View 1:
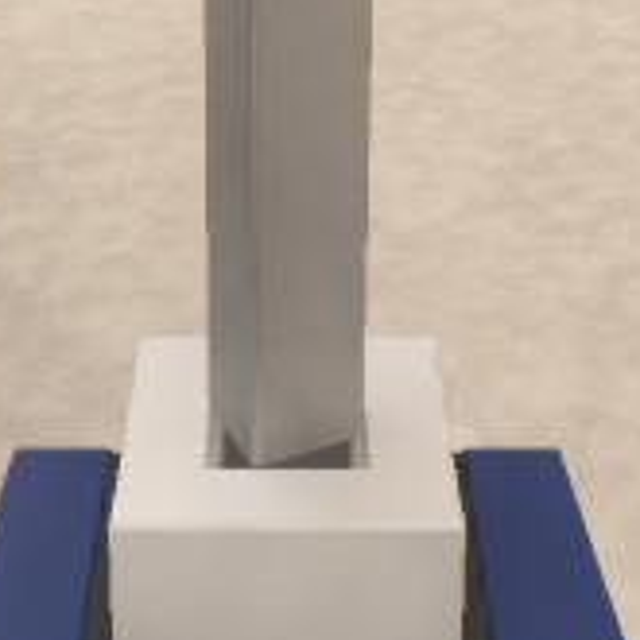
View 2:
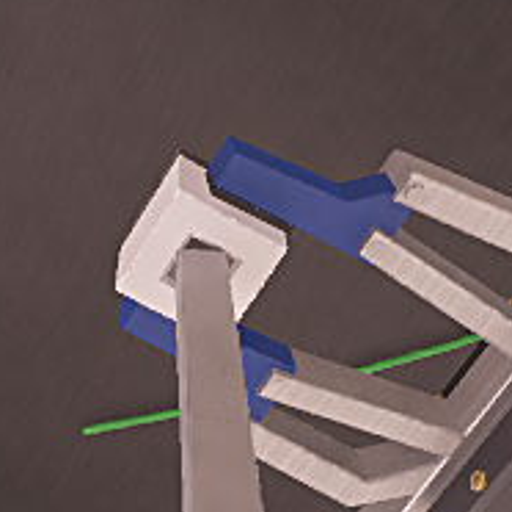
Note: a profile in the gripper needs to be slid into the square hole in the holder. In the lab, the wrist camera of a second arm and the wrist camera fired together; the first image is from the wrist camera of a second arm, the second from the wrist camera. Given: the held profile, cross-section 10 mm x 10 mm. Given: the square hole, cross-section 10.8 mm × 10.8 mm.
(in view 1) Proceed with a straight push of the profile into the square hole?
Not yet. Roll the profile 25 degrees clockwise, as seen from its back end. Then push it straight in.

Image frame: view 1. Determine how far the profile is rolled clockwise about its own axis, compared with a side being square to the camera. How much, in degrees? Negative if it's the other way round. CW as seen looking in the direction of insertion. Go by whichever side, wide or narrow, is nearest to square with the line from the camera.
-25

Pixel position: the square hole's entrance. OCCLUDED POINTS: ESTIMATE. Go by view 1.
(287, 420)

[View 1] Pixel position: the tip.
(284, 416)

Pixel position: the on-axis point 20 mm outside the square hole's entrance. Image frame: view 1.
(287, 197)

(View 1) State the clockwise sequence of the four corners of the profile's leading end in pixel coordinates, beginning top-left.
(205, 398), (312, 369), (366, 435), (253, 468)

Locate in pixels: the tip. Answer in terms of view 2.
(200, 271)

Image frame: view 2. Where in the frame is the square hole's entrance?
(200, 270)

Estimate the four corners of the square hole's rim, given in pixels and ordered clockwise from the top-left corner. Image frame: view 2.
(192, 237), (236, 261), (209, 301), (165, 278)

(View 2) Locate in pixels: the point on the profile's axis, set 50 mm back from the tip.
(212, 406)

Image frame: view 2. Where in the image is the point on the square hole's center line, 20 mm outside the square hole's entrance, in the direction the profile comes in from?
(201, 315)

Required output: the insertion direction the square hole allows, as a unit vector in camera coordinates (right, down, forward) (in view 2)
[-0.05, -0.37, 0.93]

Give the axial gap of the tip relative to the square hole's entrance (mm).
0.3 mm

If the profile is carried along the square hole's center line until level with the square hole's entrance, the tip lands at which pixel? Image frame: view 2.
(200, 270)

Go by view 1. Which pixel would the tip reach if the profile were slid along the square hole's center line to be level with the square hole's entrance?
(284, 420)

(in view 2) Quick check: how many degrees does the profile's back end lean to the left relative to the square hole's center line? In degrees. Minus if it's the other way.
-2

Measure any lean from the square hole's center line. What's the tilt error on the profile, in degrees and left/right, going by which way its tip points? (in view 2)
2° left
